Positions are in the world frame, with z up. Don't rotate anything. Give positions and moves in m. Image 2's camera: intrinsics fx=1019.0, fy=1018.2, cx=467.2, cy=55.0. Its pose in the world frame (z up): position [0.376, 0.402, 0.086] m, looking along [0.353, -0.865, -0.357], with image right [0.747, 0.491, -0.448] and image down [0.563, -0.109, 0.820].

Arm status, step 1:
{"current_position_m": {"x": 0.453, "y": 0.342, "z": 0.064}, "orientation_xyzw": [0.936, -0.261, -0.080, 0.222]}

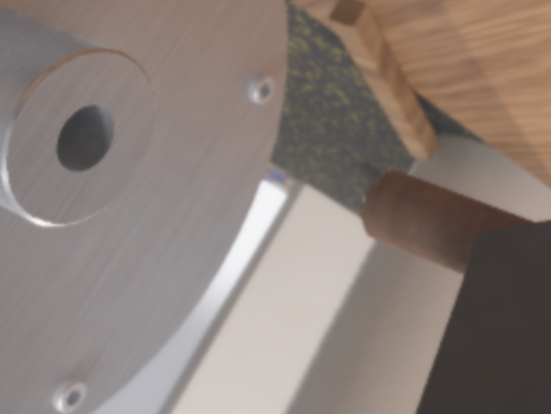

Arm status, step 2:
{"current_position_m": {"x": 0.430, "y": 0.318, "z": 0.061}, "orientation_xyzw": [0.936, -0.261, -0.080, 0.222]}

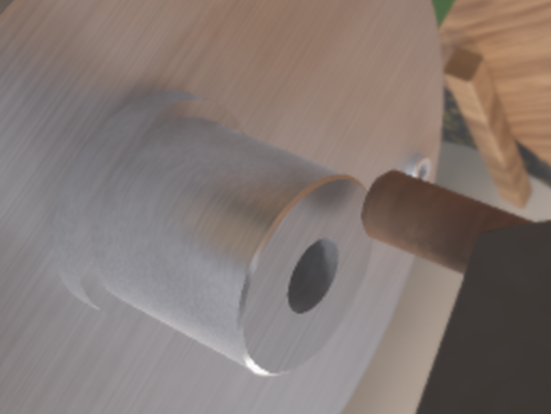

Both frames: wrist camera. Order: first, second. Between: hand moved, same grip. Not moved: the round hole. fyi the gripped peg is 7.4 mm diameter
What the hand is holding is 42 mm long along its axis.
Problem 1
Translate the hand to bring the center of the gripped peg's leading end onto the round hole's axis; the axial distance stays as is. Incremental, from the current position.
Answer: {"x": 0.001, "y": -0.001, "z": 0.009}
